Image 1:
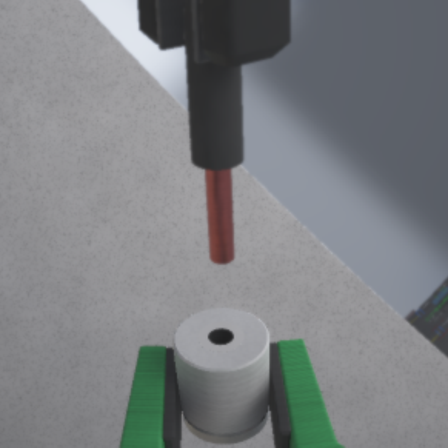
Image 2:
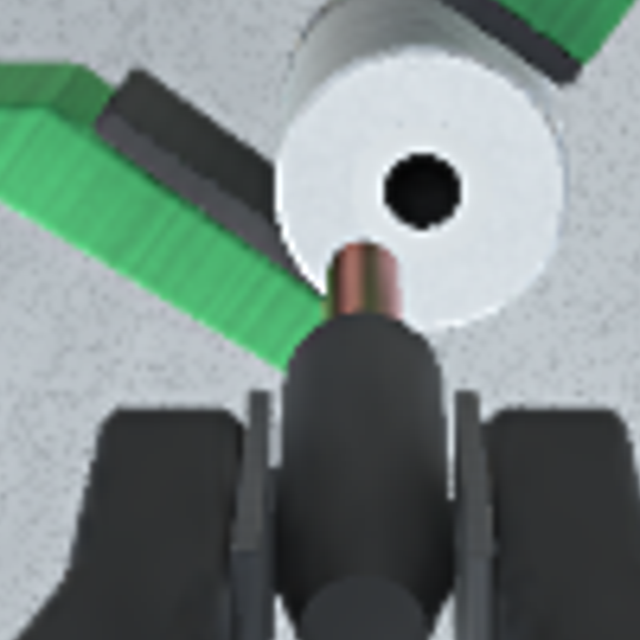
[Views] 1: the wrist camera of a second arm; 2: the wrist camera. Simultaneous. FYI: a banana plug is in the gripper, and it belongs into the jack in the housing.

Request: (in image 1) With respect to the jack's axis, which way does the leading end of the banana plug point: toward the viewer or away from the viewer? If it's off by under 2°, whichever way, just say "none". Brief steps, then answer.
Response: If it were straight, the banana plug would be seen about 54° from end-on
It's seen about 54° from end-on
Its rear end leans 54 - 54 = 0°
Answer: none
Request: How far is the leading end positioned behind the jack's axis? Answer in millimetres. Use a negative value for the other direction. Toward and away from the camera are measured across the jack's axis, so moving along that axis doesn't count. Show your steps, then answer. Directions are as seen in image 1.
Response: Image 1: leading end at (222, 259), jack at (220, 336)
Image 2: leading end at (363, 273), jack at (422, 191)
Let g be the gap along the axis, d the offset away from image 1's camera, and s the offset to the right in image 1
s ≈ 0.9 mm
In image 1 it looks 12.4 mm out along the axis: 0.73 g + 0.69 d = 12.4
In image 2 it looks -3.4 mm across the axis (right is positive): 0.77 d - 0.64 s = -3.4
Solving: g = 20.5 mm, d = -3.7 mm
Answer: -3.7
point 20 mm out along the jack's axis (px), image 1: (215, 250)
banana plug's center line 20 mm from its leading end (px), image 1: (217, 146)
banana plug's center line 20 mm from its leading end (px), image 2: (363, 402)
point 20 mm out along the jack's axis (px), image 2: (429, 295)
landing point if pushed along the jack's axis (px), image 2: (363, 168)
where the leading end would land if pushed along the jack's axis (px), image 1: (226, 350)
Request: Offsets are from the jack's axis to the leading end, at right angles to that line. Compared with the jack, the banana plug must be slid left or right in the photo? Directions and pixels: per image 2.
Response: Right
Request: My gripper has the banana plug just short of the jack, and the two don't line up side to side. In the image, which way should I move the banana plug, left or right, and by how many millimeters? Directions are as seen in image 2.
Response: Right, 3.5 mm
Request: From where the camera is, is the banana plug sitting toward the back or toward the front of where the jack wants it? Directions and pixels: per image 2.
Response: front
